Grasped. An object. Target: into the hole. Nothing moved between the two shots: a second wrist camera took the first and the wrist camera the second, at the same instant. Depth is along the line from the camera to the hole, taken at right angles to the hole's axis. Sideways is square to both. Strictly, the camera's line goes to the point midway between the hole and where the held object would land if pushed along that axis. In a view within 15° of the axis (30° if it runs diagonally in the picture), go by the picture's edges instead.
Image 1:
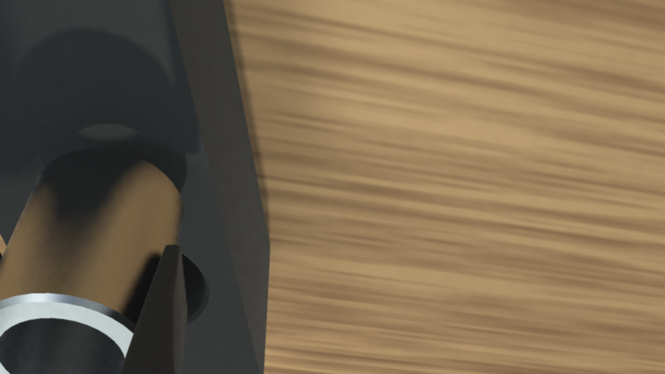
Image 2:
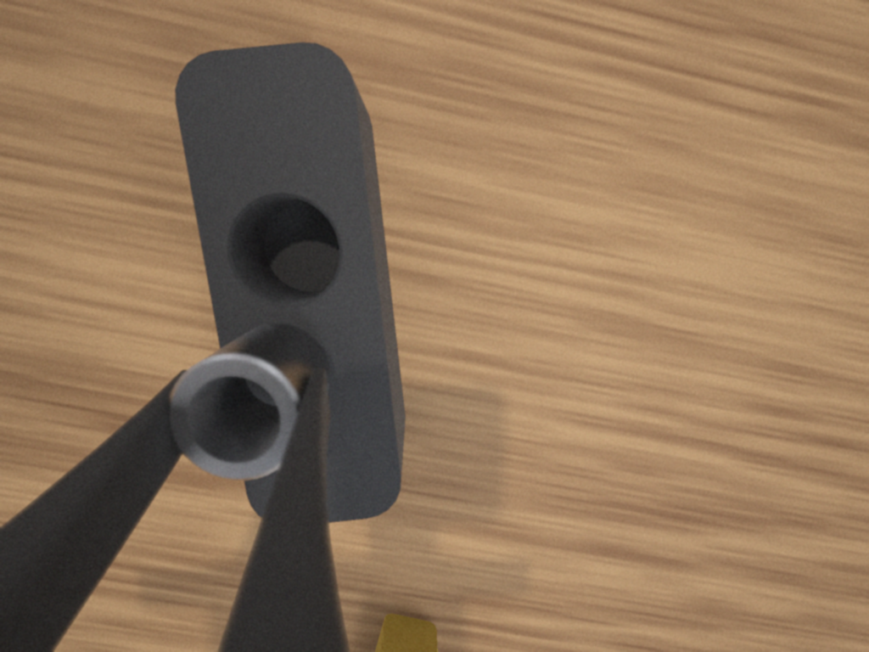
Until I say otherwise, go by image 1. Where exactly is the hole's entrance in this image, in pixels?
[139, 289]
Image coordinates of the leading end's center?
[110, 207]
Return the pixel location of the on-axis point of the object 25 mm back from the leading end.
[69, 335]
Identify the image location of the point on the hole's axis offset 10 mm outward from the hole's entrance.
[129, 331]
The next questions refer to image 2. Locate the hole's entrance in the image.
[284, 251]
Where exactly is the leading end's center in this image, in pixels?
[279, 373]
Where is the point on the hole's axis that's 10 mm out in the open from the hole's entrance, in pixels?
[272, 253]
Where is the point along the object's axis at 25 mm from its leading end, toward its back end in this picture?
[241, 412]
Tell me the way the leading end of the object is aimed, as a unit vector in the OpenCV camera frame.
[-0.03, -0.19, 0.98]
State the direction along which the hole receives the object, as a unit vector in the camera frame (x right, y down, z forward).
[-0.03, -0.19, 0.98]
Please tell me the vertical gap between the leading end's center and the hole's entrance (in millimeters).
7 mm
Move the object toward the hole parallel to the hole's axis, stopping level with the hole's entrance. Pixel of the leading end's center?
[287, 364]
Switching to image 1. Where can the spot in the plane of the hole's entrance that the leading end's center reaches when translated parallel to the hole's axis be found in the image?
[119, 178]
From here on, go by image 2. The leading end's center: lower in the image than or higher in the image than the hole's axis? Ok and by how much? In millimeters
Lower, 22 mm
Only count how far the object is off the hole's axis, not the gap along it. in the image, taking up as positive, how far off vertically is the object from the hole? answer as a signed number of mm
-22 mm
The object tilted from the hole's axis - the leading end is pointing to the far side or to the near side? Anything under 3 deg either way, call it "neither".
neither
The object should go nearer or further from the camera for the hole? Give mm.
Nearer, 14 mm.
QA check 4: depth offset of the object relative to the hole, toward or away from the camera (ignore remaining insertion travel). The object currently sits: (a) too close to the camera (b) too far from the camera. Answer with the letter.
b
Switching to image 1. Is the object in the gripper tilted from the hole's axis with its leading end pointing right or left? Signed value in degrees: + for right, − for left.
0
